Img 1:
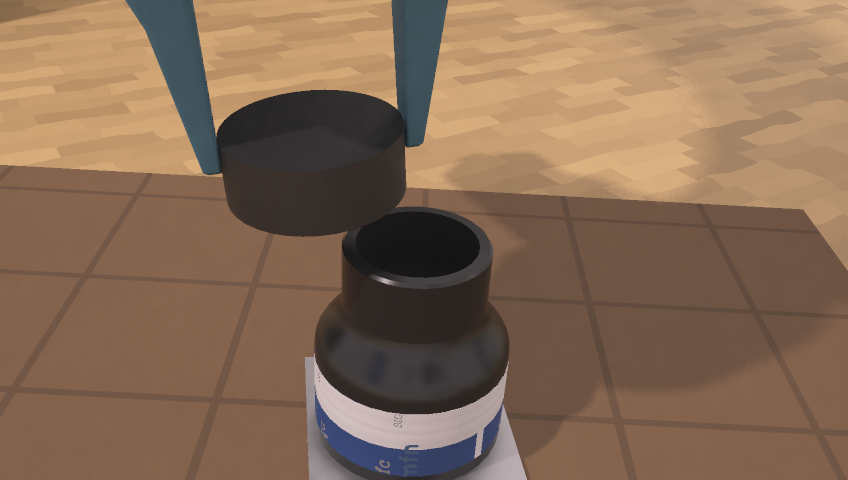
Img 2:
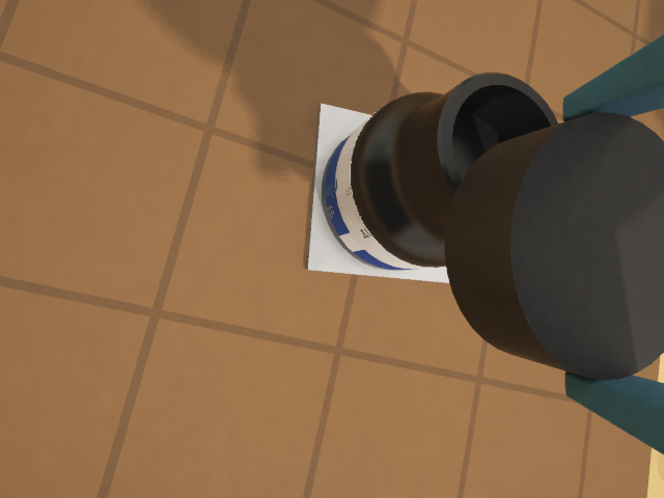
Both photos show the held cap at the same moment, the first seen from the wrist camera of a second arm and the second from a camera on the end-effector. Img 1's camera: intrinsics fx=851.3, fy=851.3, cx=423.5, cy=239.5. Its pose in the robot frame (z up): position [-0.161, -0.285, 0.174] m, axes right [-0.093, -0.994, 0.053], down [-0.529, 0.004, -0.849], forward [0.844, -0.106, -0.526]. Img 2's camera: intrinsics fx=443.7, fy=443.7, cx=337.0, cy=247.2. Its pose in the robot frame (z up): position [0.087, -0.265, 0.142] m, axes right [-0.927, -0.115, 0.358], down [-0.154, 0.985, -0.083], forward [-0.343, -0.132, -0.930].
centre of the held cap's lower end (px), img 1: [317, 188]
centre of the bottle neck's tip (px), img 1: [417, 242]
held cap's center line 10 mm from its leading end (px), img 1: [313, 151]
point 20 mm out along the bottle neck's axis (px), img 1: [422, 171]
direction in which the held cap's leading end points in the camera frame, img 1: [0.02, 0.84, 0.55]
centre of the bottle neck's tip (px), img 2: [508, 149]
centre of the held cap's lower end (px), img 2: [536, 246]
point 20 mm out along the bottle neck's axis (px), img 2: [582, 119]
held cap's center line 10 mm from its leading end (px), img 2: [580, 246]
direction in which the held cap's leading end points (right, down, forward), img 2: [-0.36, 0.00, 0.93]
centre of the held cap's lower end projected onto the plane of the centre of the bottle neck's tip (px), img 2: [489, 251]
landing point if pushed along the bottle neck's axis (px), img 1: [318, 236]

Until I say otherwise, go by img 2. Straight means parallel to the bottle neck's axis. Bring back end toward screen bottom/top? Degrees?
Toward screen top, 4.5°

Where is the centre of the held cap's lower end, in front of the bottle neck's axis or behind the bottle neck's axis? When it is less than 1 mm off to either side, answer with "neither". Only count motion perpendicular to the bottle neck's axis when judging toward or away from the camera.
in front

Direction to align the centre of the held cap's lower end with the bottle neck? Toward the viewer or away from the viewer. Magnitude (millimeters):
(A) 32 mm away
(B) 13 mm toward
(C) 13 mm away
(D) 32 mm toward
C
